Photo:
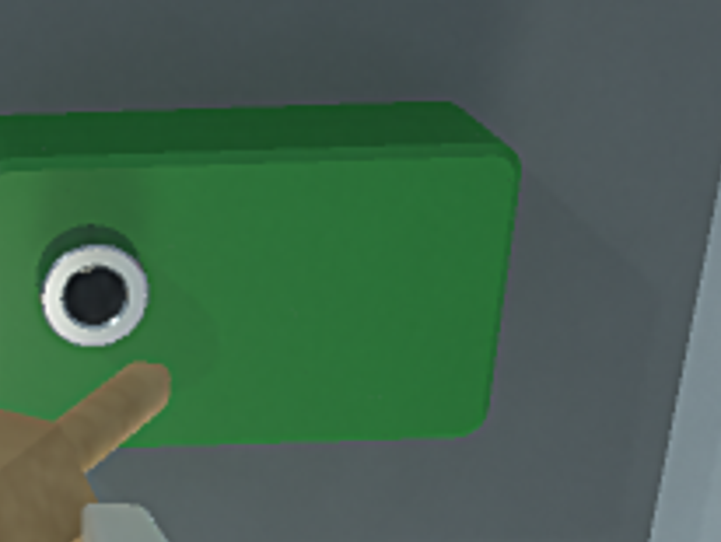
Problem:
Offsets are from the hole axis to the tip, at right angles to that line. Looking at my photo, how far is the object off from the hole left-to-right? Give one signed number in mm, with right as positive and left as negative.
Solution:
+4.4 mm

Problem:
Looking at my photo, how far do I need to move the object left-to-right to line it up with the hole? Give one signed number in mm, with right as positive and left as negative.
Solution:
-4.4 mm

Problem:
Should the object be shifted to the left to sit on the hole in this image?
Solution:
Yes

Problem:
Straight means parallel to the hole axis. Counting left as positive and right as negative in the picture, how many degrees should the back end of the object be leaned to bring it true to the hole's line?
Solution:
-32°

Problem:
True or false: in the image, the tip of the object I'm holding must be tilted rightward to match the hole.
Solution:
False
